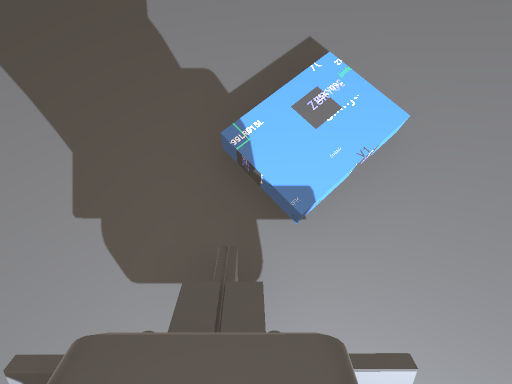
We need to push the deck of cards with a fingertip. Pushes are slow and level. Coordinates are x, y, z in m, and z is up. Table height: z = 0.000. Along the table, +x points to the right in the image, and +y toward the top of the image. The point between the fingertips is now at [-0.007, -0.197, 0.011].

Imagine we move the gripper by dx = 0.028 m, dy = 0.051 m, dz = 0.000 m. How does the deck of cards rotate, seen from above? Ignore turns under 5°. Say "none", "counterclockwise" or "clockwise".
none

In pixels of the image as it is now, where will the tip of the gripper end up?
[283, 169]

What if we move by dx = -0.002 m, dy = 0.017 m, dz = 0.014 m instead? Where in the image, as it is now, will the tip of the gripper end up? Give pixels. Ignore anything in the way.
[222, 222]

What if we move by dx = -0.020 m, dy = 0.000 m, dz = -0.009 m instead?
[190, 265]
